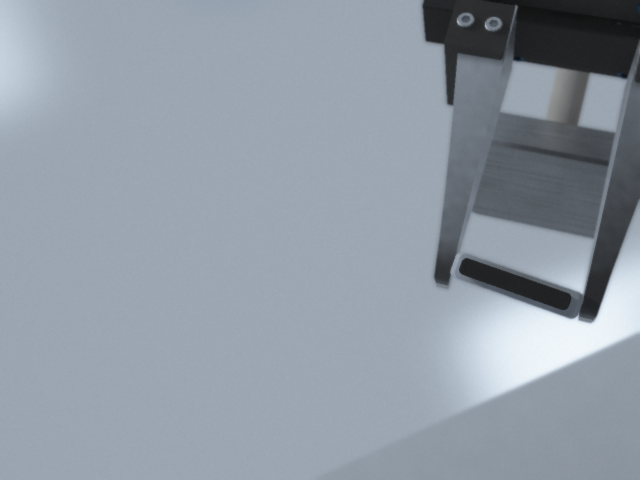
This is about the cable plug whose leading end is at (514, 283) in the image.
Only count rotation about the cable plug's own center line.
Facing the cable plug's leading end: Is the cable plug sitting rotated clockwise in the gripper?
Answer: yes
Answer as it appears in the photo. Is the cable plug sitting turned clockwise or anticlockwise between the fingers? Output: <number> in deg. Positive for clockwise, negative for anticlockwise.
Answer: 6.5
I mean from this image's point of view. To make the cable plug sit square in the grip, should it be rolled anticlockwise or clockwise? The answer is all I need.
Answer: anticlockwise
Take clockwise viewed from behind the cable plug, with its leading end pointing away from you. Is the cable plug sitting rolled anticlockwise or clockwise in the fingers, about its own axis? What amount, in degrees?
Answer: anticlockwise, 6.5 degrees
